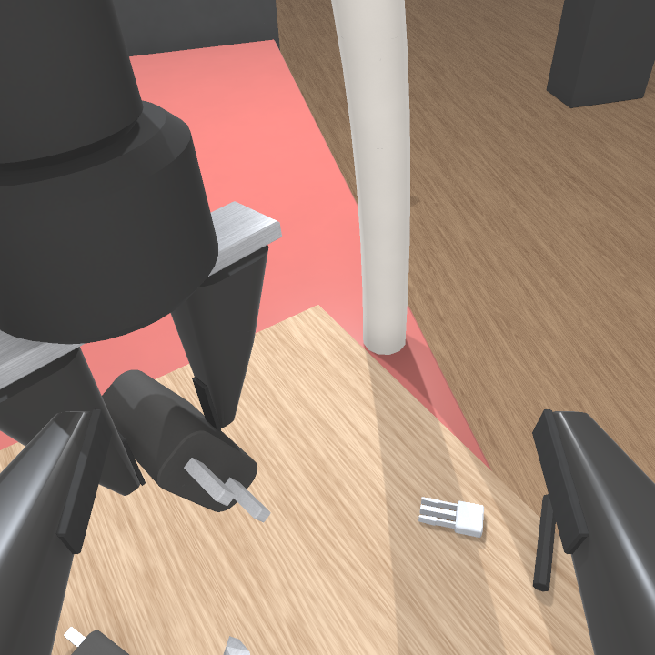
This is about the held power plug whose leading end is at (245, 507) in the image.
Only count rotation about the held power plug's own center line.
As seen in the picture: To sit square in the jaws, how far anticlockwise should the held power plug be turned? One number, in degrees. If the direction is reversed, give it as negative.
-27
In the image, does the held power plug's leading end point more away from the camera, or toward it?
Toward
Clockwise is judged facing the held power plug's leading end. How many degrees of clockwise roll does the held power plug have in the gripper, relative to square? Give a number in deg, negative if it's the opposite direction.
-27
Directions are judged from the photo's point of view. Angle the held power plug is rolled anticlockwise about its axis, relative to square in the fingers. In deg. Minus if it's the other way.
27
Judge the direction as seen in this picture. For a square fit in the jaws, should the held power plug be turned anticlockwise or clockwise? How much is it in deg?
Clockwise, 27 degrees
